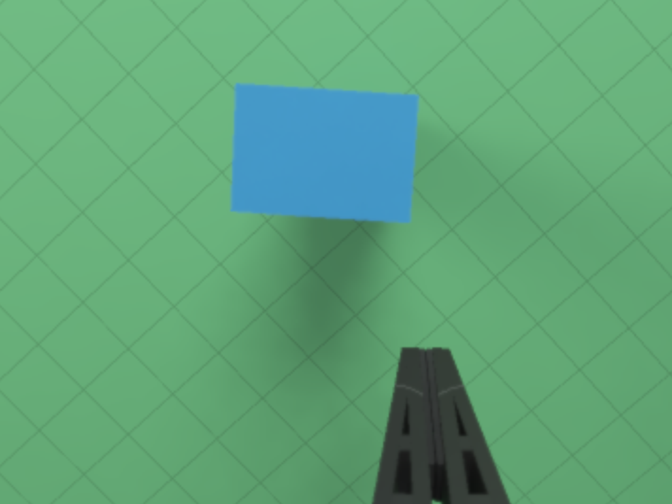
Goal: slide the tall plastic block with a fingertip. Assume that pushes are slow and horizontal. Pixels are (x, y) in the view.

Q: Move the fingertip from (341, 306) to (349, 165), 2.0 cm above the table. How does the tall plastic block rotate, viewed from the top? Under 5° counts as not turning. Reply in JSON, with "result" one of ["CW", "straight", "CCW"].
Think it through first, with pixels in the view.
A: In the view, it goes mostly up.
The center of mass is at (343, 148). Projected to the push's height, it's at (350, 146).
The push's line passes through the center of mass.
Pushing up, through the center of mass, slides it with almost no turn.
Answer: {"result": "straight"}
